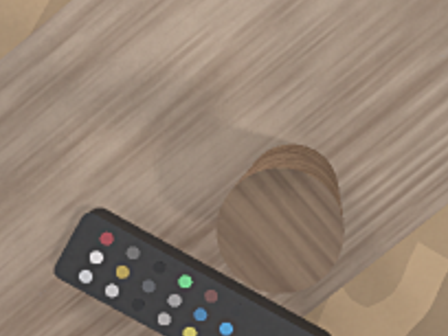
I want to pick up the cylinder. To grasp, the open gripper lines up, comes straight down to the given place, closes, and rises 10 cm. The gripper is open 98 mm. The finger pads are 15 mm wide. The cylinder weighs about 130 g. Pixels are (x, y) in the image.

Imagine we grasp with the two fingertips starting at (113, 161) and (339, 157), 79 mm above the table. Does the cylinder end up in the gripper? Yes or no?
No
